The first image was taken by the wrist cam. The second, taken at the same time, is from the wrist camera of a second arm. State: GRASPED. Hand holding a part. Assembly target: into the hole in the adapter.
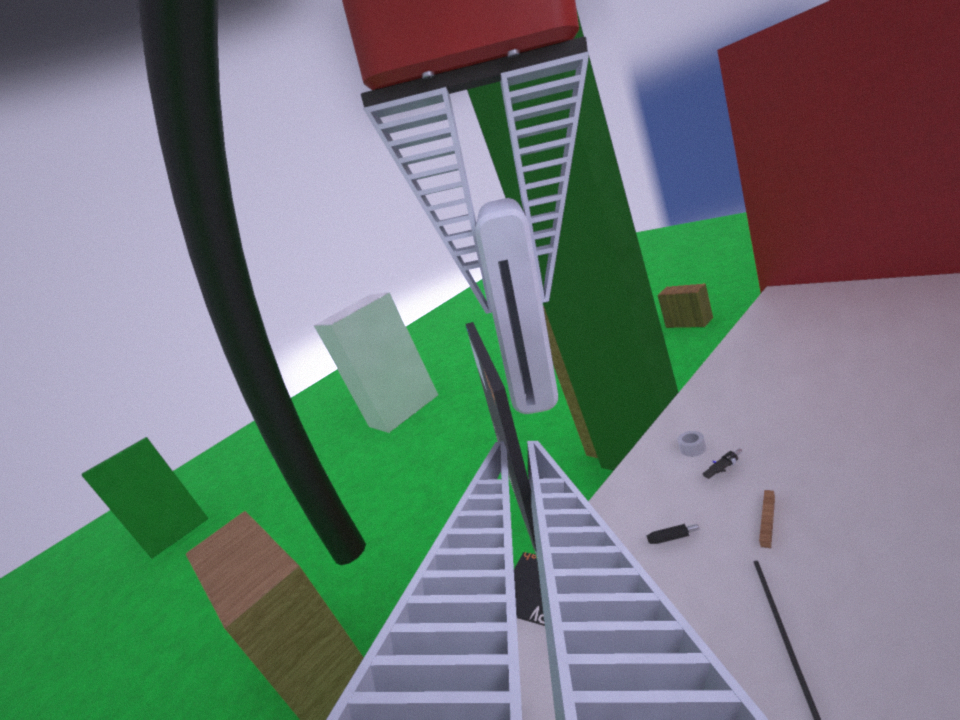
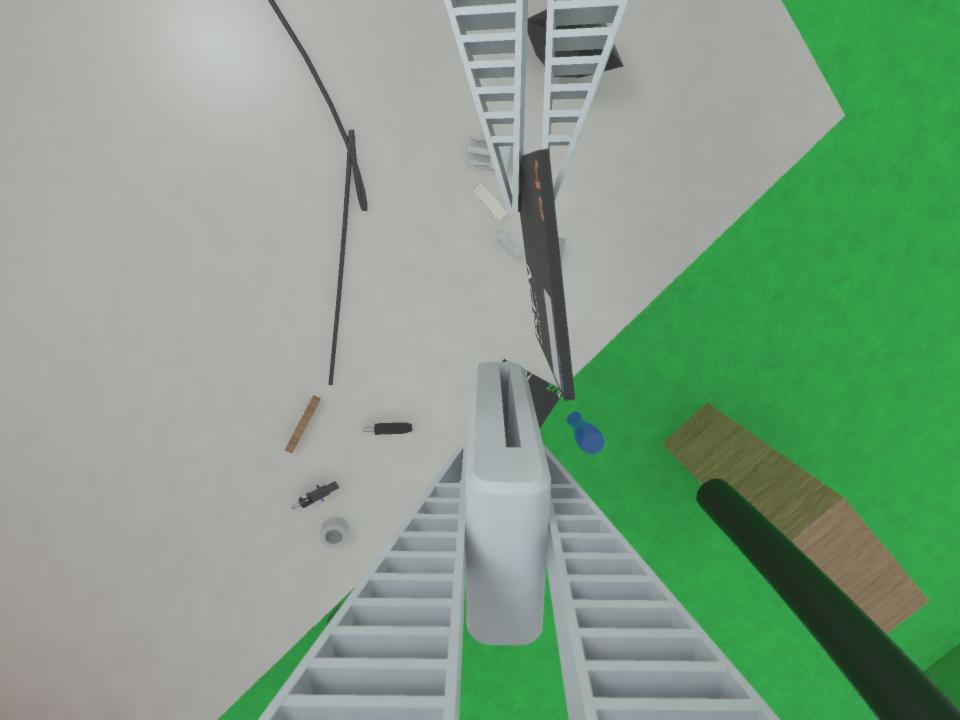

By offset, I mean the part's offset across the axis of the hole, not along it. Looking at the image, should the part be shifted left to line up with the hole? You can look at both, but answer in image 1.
No

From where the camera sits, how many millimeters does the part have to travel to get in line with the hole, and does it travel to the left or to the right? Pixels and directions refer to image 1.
15 mm, to the right

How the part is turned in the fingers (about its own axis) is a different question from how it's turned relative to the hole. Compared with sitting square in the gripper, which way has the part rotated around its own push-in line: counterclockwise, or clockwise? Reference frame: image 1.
It has rotated counterclockwise, by 12 degrees.

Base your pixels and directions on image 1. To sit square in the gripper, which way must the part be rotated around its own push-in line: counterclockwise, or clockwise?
It must be rotated clockwise, by 12 degrees.

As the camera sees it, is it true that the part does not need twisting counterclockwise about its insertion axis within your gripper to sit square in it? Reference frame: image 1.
Yes

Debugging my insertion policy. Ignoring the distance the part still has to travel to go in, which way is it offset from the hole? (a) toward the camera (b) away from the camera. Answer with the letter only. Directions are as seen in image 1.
b

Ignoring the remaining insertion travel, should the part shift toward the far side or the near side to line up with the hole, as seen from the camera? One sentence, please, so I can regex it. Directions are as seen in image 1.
It should shift toward the near side.

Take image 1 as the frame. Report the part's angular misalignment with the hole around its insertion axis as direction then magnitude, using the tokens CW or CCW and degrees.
CCW 2

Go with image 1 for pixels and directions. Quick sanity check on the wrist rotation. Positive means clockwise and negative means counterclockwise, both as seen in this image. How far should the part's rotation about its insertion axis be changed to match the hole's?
2°

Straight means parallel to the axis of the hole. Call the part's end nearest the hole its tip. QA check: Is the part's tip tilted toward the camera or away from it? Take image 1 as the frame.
The tip is tilted 4° away from the camera.

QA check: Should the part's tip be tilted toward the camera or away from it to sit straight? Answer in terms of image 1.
The tip should be tilted 4° toward the camera.

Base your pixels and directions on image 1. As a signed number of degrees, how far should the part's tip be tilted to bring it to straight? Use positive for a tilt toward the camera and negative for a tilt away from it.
+4°

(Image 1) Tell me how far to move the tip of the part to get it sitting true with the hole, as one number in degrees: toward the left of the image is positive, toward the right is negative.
-9°
